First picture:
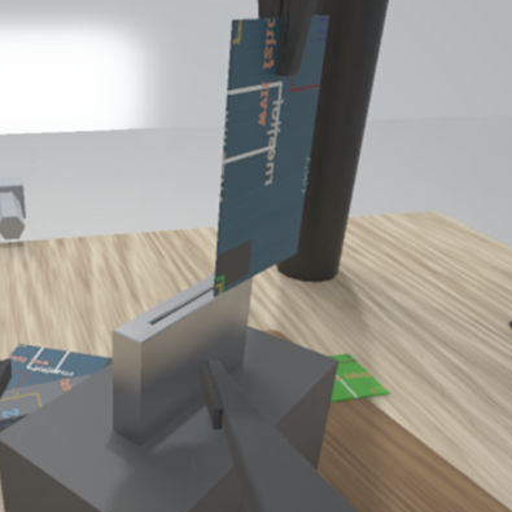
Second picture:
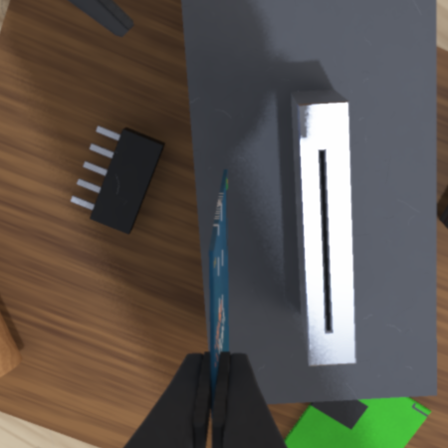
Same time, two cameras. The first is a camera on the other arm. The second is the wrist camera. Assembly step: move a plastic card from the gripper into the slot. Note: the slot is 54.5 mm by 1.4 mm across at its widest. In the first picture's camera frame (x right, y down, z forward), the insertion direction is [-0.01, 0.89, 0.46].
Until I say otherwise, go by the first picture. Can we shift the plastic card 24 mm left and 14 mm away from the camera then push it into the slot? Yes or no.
No. Roll the plastic card 3° counterclockwise, as seen from its tail end. Then make that move, and push it straight in.
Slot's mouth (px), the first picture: (192, 298)
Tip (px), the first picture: (258, 273)
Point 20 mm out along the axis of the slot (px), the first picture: (195, 254)
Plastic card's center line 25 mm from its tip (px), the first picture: (264, 209)
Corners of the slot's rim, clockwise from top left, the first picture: (151, 321), (225, 278), (228, 279), (154, 323)
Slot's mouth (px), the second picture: (325, 244)
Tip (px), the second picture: (226, 268)
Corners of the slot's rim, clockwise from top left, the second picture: (319, 154), (324, 154), (331, 328), (326, 328)
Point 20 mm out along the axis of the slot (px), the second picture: (331, 262)
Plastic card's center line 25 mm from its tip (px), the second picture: (223, 296)
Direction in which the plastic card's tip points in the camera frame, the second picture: [-0.01, -0.26, 0.97]
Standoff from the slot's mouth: 20 mm
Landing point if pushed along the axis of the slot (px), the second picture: (228, 249)
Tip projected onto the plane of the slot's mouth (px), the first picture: (252, 321)
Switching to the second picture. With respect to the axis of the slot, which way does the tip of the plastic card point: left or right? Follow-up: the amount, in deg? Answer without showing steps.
1° left
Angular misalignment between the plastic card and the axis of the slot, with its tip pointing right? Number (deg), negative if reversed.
-1
